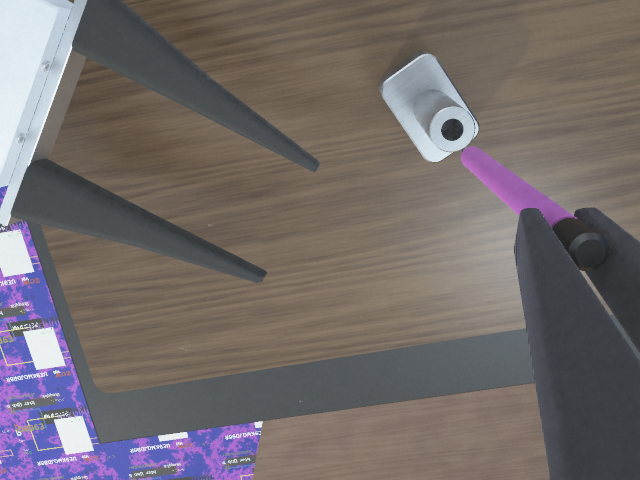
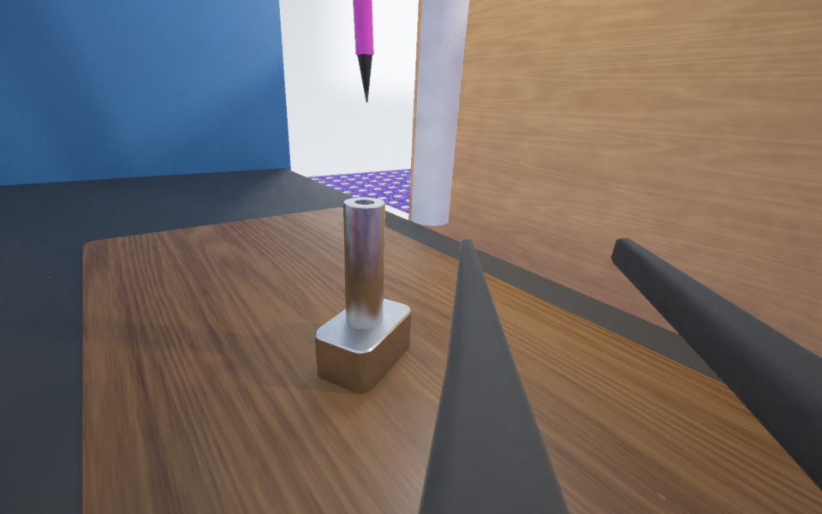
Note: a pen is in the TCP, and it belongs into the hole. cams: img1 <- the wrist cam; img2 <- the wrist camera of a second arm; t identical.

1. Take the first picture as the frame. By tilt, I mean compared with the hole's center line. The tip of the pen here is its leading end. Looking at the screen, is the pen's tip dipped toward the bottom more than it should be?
Yes

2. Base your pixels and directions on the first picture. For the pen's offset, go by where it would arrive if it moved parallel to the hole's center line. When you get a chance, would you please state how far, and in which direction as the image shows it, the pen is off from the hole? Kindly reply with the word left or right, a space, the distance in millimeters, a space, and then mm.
left 3.3 mm

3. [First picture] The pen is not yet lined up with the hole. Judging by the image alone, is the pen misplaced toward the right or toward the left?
Toward the left

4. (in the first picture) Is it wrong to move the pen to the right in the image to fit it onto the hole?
No
